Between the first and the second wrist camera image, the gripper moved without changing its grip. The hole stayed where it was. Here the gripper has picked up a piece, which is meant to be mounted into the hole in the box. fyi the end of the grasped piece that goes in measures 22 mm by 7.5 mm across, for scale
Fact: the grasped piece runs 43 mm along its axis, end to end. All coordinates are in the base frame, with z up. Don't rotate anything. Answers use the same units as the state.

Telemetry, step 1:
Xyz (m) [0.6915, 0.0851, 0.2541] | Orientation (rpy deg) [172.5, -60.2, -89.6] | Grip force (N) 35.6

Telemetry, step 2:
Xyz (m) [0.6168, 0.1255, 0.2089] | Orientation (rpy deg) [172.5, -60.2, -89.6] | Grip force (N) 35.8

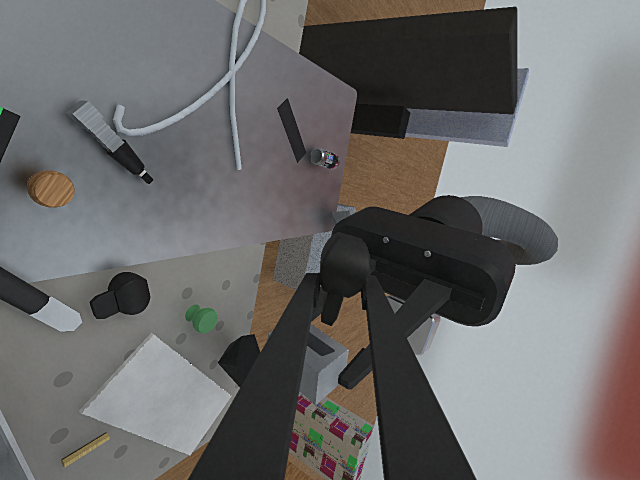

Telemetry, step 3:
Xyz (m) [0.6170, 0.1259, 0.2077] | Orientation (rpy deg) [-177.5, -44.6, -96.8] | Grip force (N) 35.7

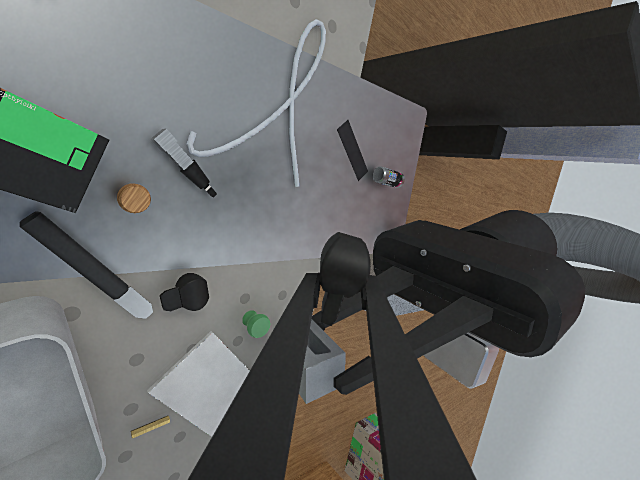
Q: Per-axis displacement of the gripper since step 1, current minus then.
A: [-0.0745, 0.0408, -0.0464]

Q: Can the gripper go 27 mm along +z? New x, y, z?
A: [0.6170, 0.1259, 0.2347]
